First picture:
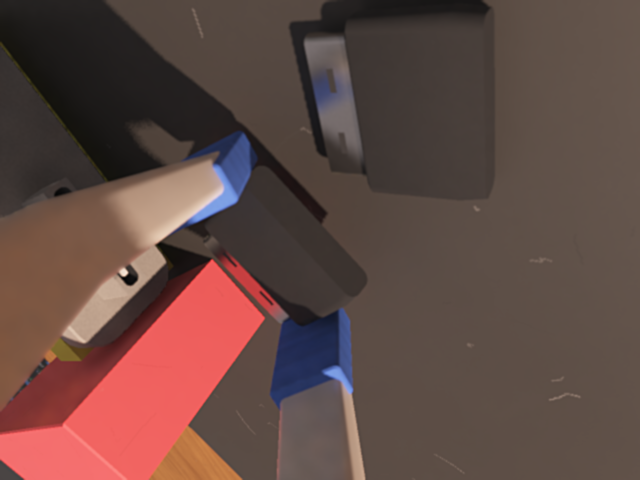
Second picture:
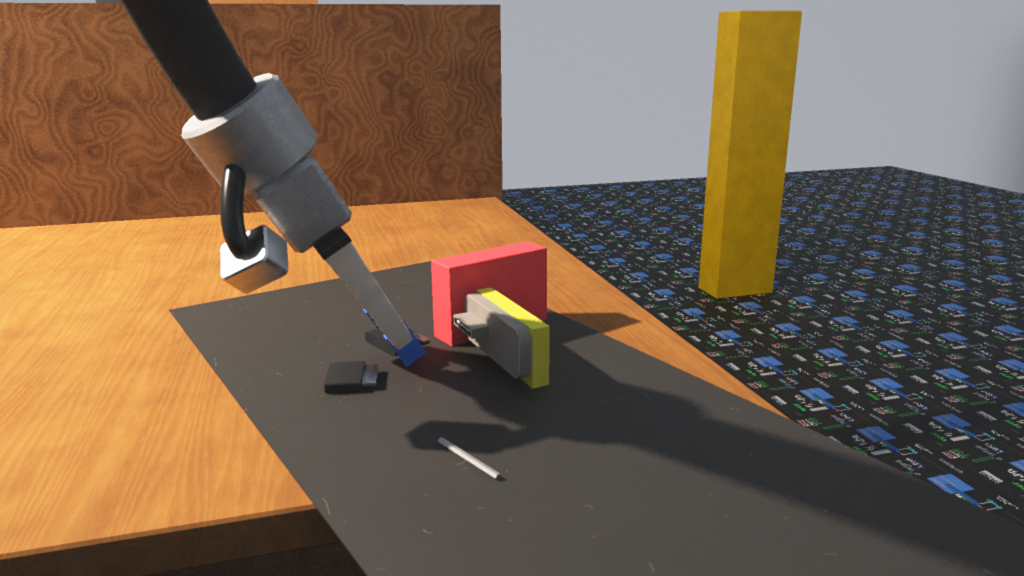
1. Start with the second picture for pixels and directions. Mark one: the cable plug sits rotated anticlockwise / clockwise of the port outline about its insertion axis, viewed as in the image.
clockwise
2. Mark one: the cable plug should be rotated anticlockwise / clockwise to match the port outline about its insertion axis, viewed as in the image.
anticlockwise
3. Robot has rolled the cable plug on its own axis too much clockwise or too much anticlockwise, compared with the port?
clockwise
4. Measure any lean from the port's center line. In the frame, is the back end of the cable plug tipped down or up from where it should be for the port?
down
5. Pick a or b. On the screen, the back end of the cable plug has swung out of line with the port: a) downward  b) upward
a
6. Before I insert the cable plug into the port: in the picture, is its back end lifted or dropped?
Dropped
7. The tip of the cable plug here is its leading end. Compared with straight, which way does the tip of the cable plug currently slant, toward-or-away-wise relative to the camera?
Away from the camera
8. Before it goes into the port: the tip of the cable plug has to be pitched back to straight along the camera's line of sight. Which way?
Toward the lens
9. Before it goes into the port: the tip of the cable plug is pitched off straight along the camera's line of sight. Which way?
Away from the lens
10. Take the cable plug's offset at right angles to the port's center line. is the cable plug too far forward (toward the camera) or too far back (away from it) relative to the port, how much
too far back, 33.7 mm
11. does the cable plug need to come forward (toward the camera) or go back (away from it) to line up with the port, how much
forward, 33.7 mm
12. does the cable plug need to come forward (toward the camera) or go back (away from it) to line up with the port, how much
forward, 33.7 mm
